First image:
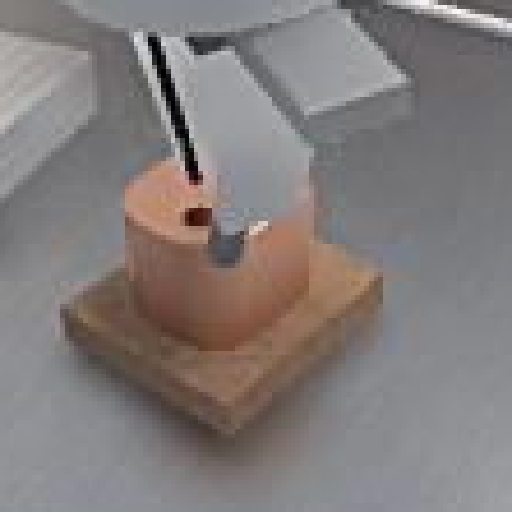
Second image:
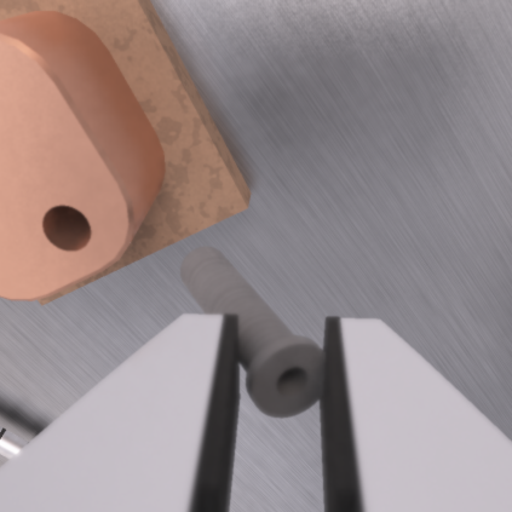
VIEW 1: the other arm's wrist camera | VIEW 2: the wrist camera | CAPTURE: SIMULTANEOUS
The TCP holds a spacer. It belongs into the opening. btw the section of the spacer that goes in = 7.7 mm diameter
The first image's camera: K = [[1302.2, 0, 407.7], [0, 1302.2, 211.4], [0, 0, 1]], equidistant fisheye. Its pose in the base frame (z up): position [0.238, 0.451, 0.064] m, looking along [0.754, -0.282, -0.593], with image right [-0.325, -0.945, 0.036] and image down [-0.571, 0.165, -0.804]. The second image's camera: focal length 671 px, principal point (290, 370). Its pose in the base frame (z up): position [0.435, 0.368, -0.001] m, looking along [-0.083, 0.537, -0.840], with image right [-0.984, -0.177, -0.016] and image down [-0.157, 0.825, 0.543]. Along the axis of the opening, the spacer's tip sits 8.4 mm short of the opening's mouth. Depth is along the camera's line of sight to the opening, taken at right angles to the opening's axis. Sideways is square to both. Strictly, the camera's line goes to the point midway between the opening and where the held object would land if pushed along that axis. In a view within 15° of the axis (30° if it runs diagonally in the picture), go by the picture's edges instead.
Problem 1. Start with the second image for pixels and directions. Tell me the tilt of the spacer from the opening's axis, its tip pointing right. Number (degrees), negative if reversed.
-21
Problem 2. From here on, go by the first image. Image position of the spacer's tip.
(224, 250)
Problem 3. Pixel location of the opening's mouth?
(199, 217)
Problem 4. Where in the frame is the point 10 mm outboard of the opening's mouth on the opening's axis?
(196, 179)
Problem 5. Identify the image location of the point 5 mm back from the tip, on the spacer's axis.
(227, 238)
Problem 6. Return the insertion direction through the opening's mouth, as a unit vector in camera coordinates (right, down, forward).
[-0.04, 0.80, 0.59]
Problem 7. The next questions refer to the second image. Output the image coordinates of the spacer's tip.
(203, 269)
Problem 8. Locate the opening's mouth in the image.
(66, 228)
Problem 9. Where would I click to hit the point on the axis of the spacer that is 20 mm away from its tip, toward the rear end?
(250, 328)
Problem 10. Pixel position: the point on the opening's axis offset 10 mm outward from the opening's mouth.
(47, 252)
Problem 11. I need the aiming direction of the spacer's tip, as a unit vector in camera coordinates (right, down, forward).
[-0.41, -0.51, 0.76]
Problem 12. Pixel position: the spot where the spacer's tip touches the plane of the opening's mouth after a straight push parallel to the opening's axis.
(210, 248)
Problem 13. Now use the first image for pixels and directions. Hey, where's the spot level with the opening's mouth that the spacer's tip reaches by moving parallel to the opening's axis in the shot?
(226, 282)
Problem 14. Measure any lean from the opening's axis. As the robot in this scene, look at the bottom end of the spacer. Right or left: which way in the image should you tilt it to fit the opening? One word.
right
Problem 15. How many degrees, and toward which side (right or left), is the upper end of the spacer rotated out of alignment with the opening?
7° to the right
